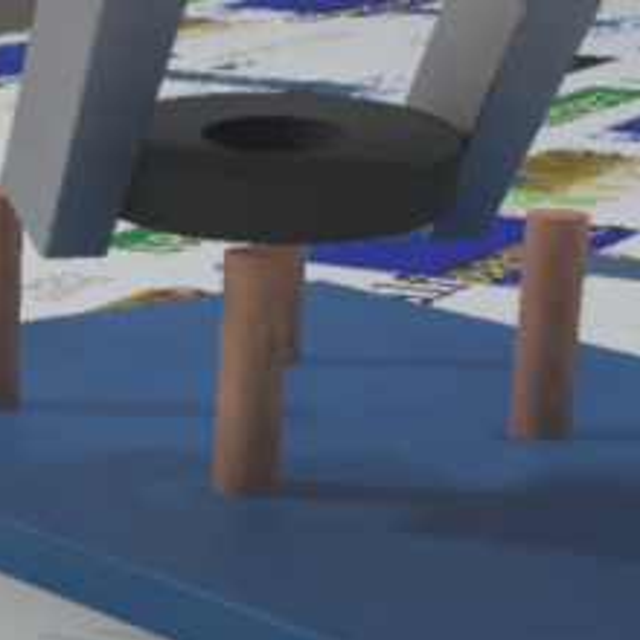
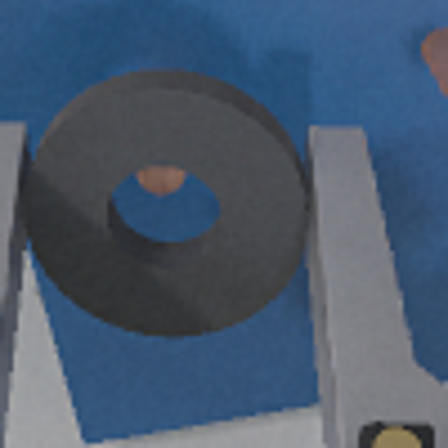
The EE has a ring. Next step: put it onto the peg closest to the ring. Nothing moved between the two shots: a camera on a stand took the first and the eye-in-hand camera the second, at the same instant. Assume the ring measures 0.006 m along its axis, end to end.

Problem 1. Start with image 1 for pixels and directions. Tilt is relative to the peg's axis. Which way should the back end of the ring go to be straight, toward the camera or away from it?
Away from the camera, by 6°.
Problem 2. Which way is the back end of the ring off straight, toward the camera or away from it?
Toward the camera, by 6°.
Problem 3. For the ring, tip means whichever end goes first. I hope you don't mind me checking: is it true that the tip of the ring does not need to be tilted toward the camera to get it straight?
No
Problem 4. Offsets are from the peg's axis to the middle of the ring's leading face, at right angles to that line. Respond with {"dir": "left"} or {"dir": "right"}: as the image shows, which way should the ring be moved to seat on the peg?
{"dir": "left"}
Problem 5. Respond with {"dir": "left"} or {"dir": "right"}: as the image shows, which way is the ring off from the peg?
{"dir": "right"}
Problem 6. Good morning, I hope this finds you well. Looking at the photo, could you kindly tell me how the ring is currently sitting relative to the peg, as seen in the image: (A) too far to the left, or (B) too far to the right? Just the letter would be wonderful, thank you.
B
